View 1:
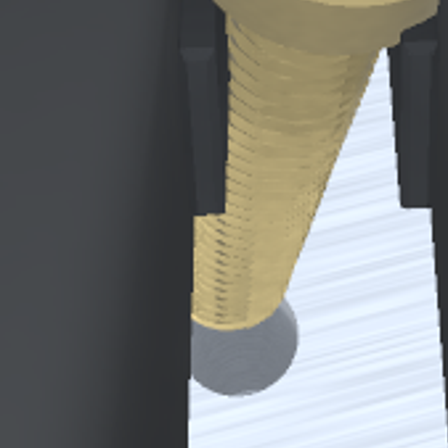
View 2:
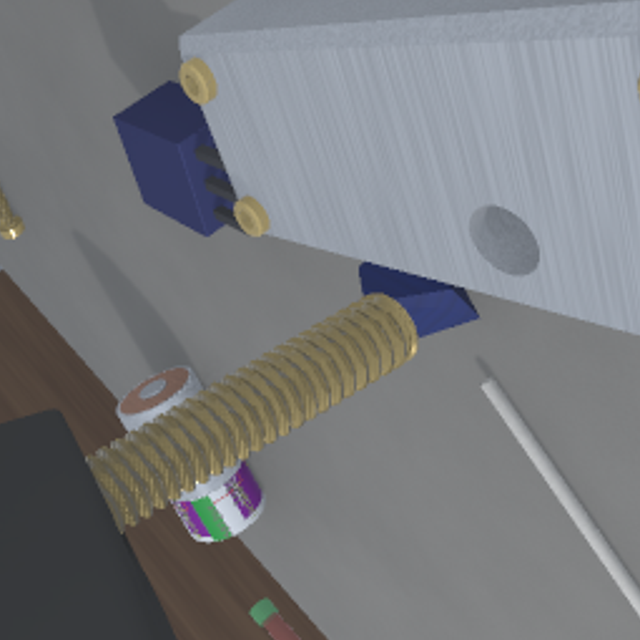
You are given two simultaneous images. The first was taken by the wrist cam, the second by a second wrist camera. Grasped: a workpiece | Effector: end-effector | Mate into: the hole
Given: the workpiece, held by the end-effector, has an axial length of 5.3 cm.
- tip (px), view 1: (227, 272)
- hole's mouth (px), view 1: (238, 336)
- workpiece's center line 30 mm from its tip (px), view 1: (281, 86)
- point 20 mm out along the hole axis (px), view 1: (224, 249)
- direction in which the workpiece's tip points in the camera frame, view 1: [-0.19, 0.47, 0.86]
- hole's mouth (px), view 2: (503, 241)
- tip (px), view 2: (390, 326)
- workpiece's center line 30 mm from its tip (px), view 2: (144, 470)
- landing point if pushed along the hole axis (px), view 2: (504, 241)
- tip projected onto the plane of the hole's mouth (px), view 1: (238, 338)
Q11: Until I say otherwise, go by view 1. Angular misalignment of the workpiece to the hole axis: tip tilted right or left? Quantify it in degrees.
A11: left, 8°
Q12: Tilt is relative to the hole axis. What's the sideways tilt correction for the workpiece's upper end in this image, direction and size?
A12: Left, 8°
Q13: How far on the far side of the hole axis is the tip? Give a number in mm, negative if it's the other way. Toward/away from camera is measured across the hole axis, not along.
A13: -0.2
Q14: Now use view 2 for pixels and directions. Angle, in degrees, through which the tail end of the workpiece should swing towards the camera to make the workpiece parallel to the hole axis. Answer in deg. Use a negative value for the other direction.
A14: -6
